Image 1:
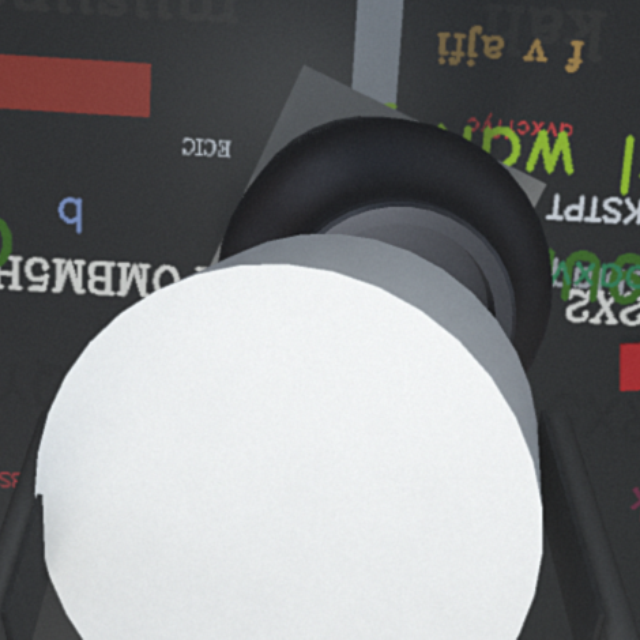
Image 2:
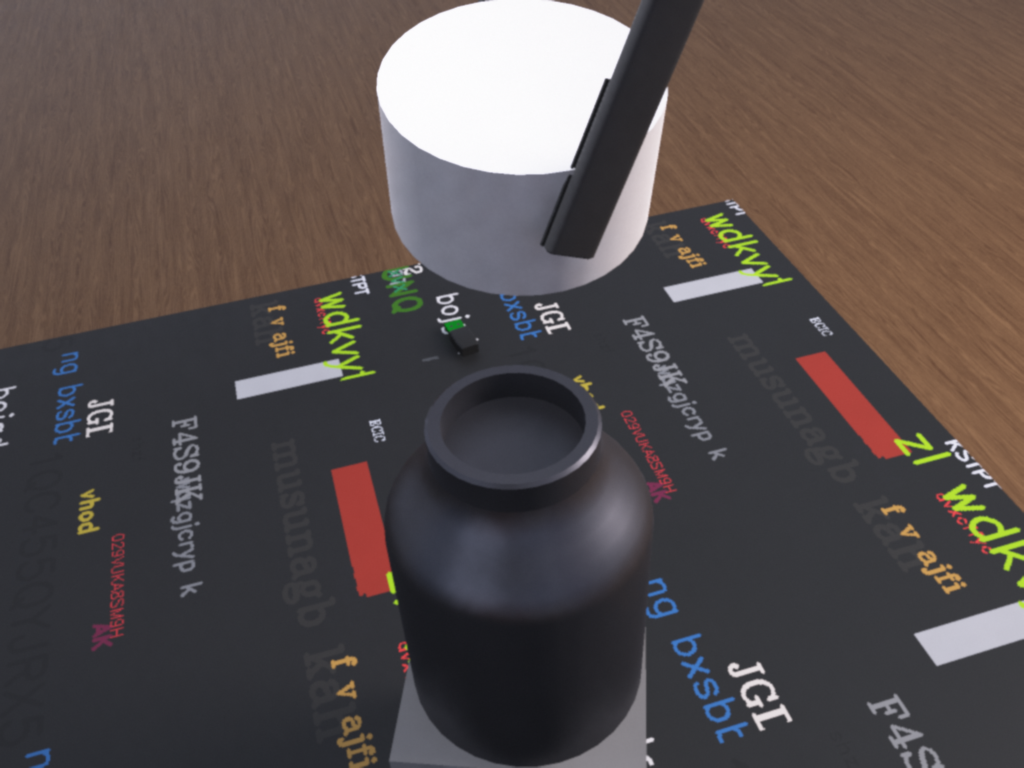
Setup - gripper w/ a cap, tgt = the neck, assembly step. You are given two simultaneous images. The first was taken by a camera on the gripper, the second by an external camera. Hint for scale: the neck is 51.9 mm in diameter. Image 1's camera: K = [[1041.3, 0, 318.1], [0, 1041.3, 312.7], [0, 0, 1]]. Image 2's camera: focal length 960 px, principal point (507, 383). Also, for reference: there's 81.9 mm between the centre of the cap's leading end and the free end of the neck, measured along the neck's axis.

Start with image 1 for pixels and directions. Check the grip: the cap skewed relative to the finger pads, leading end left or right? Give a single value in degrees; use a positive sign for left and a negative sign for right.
-11.3
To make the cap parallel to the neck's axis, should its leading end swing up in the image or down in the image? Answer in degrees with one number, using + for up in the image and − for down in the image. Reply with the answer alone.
0.9
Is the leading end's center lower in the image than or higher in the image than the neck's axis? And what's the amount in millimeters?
Higher, 0.5 mm
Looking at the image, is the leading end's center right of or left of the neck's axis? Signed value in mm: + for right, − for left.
-16.4
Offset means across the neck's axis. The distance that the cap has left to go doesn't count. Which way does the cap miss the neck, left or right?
left
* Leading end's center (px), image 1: (329, 436)
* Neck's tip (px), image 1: (397, 321)
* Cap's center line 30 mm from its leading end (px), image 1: (281, 515)
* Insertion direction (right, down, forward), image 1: [-0.01, -0.19, 0.98]
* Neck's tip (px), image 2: (512, 420)
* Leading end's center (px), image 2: (519, 202)
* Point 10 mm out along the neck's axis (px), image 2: (511, 395)
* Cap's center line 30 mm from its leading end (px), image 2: (522, 87)
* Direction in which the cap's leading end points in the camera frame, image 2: [-0.01, 0.61, 0.79]
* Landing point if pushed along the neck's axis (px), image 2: (531, 458)
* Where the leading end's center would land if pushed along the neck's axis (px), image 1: (321, 319)
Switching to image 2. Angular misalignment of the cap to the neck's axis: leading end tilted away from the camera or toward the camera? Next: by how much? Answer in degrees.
Away, 11.0°
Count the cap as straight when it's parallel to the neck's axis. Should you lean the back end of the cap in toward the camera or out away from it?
away
